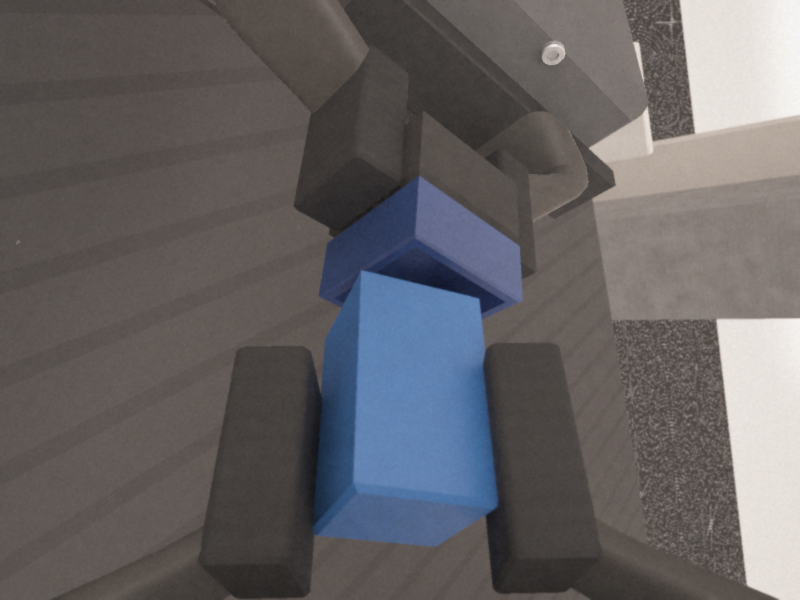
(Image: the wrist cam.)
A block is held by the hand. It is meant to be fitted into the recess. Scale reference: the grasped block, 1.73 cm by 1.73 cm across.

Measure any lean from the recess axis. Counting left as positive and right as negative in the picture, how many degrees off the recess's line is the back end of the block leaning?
-4°
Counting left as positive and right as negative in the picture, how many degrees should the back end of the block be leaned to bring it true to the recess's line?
4°
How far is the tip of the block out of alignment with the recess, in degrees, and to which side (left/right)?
4 degrees, left
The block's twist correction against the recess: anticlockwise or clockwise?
The twist correction is clockwise.
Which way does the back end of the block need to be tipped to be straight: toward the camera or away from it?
The back end needs to be tipped away from the camera.
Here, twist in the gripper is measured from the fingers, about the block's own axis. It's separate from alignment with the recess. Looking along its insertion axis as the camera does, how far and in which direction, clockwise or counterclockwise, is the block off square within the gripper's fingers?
It's 22° clockwise off square in the fingers.
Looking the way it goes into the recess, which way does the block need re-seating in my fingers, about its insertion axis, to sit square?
Counterclockwise
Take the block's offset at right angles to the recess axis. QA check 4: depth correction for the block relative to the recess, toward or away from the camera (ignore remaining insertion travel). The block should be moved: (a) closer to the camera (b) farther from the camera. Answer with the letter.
b
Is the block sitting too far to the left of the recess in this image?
Yes
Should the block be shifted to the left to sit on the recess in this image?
No
